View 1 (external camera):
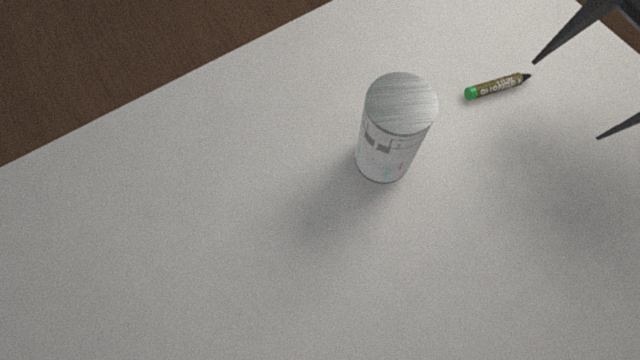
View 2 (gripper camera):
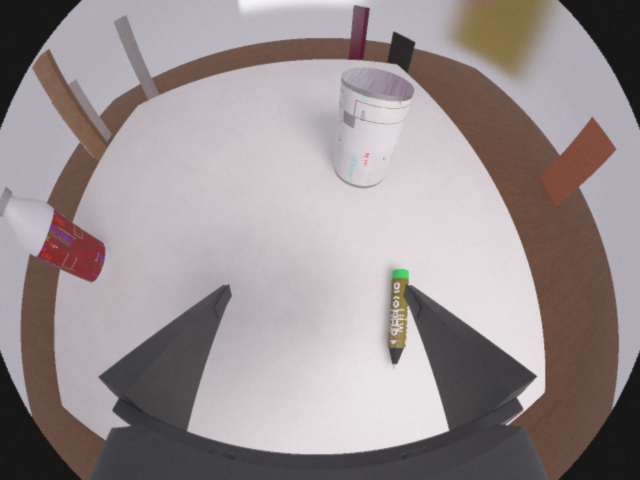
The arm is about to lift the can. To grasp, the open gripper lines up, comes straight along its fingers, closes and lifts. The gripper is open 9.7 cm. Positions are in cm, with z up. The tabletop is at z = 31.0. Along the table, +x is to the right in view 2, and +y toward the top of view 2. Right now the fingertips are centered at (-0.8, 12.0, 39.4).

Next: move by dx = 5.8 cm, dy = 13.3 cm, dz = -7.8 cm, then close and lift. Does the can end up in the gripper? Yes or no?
No
